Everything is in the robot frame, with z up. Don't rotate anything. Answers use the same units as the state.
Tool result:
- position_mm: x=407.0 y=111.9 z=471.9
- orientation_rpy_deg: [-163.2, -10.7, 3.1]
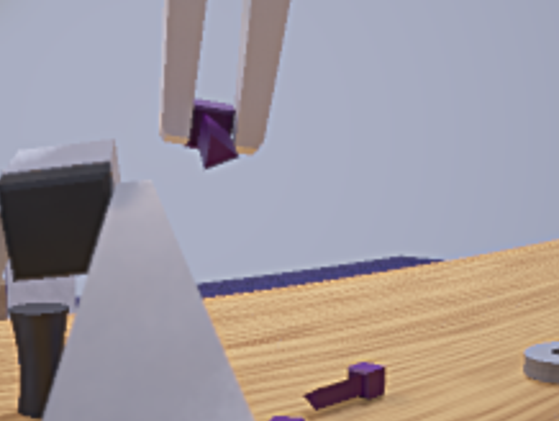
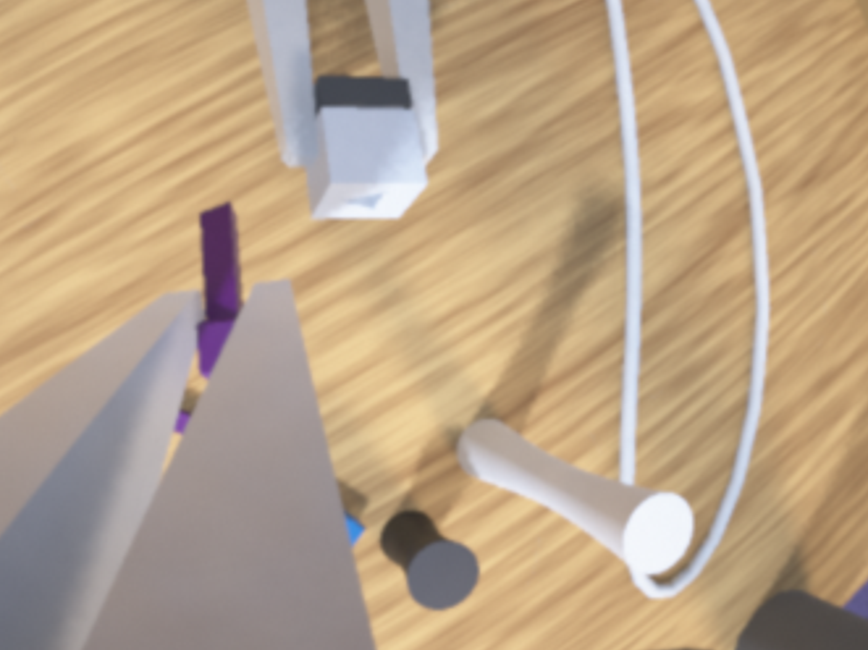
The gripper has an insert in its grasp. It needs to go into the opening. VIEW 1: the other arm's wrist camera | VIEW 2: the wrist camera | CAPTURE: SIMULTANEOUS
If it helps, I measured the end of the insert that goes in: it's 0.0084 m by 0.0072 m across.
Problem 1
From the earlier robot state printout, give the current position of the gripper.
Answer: x=407.0 y=111.9 z=471.9

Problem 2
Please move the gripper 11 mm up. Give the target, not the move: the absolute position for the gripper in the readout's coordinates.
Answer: x=407.0 y=111.9 z=482.9
